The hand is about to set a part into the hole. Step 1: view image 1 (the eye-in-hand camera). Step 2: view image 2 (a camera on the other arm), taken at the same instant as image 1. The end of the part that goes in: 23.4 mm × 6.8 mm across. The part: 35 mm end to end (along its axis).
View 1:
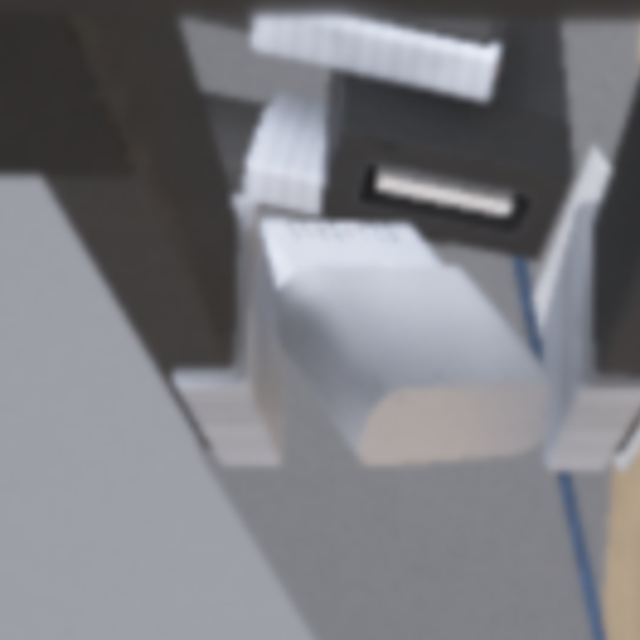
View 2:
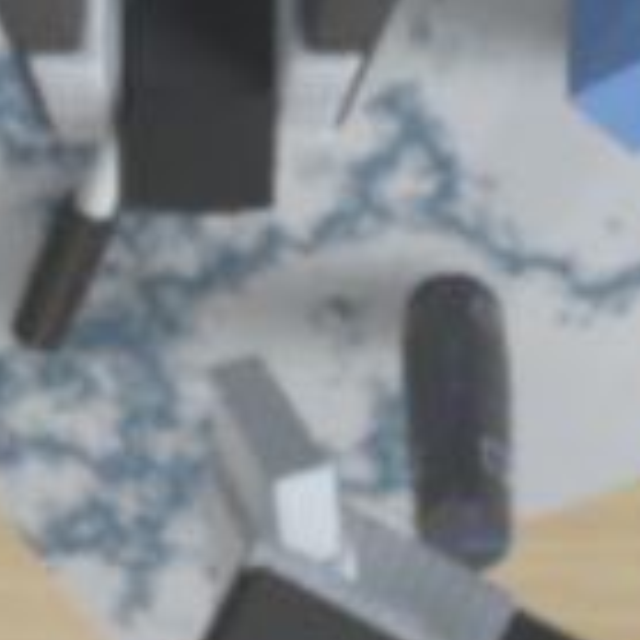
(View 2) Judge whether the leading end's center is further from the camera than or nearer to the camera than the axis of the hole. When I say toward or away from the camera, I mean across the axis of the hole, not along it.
Nearer
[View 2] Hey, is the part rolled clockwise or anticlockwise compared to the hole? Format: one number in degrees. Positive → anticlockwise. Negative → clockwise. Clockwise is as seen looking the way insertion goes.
-8
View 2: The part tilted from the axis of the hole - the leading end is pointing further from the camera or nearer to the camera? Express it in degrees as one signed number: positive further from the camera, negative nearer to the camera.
-28
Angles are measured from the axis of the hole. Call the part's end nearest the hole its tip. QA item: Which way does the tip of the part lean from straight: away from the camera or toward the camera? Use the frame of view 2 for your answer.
The tip leans 28° toward the camera.
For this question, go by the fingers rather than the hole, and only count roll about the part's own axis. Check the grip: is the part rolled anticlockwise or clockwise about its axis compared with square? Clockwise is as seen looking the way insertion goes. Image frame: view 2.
Clockwise
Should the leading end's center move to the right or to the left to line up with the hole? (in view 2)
Left
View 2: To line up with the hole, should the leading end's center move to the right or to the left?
Left
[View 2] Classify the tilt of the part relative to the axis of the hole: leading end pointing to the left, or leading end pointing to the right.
Left
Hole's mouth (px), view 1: (445, 199)
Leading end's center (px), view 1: (326, 246)
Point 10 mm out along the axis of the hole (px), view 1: (445, 248)
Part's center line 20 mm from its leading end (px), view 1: (401, 343)
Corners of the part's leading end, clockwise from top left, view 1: (250, 219), (413, 224), (396, 270), (236, 268)
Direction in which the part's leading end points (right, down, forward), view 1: [-0.47, -0.69, 0.55]
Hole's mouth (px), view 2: (187, 212)
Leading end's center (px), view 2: (265, 412)
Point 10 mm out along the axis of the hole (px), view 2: (186, 295)
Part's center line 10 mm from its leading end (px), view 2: (272, 486)
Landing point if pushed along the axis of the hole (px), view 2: (268, 209)
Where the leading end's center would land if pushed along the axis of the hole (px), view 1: (334, 133)
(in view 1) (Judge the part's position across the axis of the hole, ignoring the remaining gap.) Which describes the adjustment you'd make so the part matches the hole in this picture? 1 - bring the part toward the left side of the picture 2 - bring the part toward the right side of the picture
2
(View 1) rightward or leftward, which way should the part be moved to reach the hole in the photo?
rightward
